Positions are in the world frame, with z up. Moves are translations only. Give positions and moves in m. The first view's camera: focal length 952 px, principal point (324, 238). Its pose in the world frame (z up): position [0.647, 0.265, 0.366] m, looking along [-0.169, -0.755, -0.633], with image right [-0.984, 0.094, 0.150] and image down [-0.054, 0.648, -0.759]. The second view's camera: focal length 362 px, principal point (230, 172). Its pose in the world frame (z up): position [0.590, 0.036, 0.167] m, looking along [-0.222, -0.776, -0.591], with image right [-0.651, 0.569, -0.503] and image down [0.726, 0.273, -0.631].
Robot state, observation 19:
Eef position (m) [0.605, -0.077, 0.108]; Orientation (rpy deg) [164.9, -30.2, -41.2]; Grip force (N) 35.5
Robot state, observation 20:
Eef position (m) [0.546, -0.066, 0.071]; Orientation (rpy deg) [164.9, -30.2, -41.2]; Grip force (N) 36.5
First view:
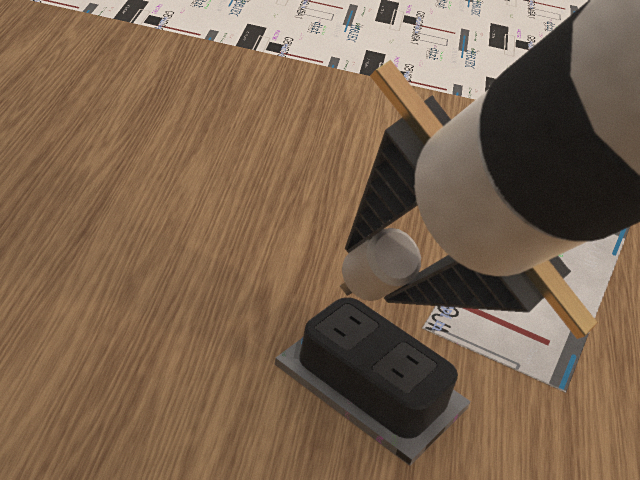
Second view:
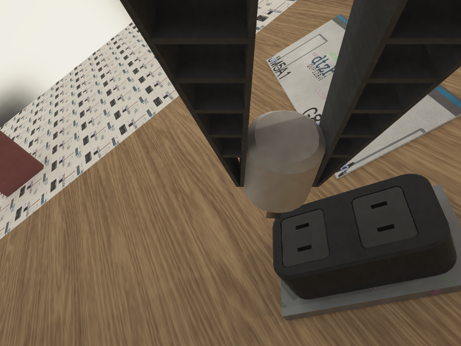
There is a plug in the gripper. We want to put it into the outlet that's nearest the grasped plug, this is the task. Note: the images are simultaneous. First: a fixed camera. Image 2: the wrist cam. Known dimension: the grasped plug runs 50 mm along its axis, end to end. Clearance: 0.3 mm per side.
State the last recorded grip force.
36.5 N
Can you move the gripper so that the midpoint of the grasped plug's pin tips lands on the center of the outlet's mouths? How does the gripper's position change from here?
[-0.001, 0.006, -0.025]
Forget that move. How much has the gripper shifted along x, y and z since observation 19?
[-0.059, 0.011, -0.037]
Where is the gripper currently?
[0.546, -0.066, 0.071]
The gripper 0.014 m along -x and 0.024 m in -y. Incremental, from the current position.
[-0.014, -0.024, 0.000]
